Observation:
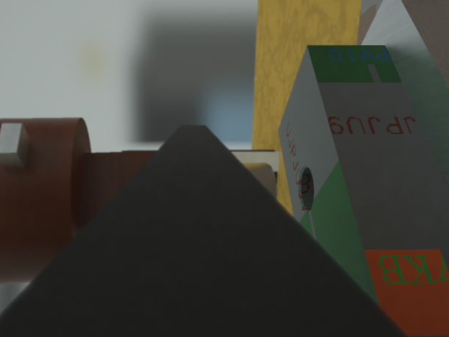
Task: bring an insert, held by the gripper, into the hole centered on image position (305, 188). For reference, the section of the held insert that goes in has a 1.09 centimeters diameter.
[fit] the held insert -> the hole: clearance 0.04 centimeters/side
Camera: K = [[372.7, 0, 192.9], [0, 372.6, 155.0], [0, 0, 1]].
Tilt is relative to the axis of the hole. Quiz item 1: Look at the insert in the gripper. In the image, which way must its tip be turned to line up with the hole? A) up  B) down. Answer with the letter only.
B

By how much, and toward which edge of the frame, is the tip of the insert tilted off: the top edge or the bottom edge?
2° toward the top edge

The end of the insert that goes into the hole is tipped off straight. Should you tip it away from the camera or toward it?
toward

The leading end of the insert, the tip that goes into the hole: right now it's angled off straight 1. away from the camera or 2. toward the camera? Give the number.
1

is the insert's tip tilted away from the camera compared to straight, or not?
yes

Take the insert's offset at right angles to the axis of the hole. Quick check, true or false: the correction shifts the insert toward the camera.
False
